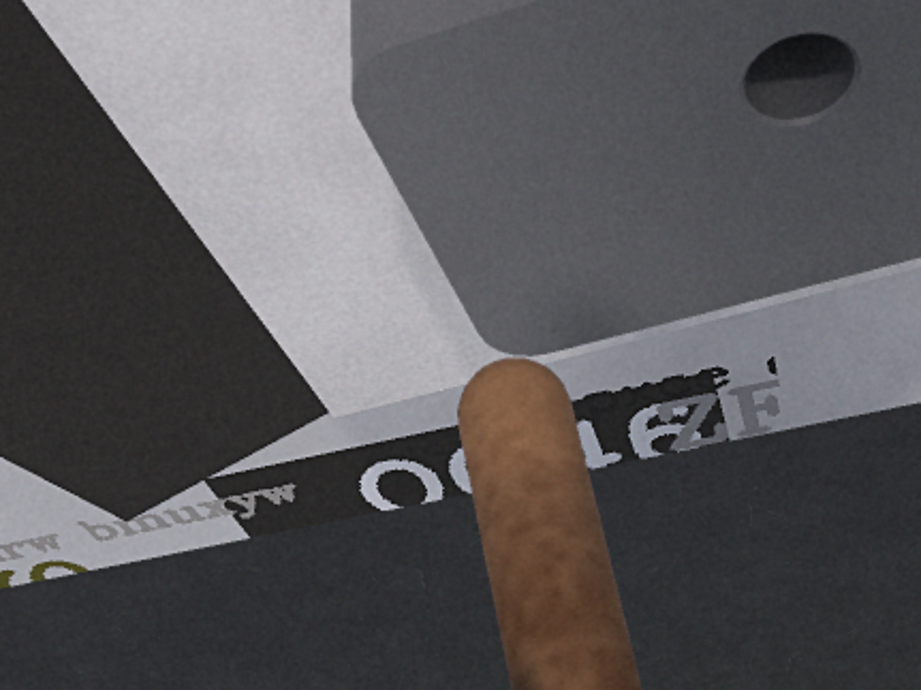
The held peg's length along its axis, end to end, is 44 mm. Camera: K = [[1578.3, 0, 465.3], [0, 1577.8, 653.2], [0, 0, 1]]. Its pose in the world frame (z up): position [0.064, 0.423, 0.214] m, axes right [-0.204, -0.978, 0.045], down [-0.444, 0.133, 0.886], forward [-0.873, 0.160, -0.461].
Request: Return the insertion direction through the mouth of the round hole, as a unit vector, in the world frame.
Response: [0.00, 0.00, -1.00]
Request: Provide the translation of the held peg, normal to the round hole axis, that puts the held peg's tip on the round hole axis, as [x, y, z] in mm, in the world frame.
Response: [-1.6, -26.4, 0.0]
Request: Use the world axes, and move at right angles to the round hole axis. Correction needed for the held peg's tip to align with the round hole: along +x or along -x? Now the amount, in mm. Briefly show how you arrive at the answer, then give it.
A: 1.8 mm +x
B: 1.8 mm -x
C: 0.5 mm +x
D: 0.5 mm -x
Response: Move right ≈ 26.4 mm, along [-0.01, -1.00, 0.00]
Move to the far side ≈ 1.5 mm, along [-1.00, 0.01, 0.00]
x: 26.4 × -0.01 + 1.5 × -1.0 = -1.8 mm
=> B
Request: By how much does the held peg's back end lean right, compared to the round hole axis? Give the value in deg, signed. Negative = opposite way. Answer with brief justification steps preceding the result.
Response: Tip at [504, 371]
20 mm back along its center line: [554, 590]
If it were straight, that would be at [520, 594]
The difference has a component of 33.3 px right
At about 13.83 px/mm, that's 33.3 / 13.83 = 2.4 mm
Its back end leans asin(2.4 / 20) = 7° that way, so its tip points left
=> 7
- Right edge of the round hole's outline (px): [855, 70]
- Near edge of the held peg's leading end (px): [500, 355]
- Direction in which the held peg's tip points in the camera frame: [-0.17, -0.87, 0.46]
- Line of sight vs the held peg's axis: 53°
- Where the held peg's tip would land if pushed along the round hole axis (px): [487, 125]
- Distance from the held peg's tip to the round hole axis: 26.4 mm
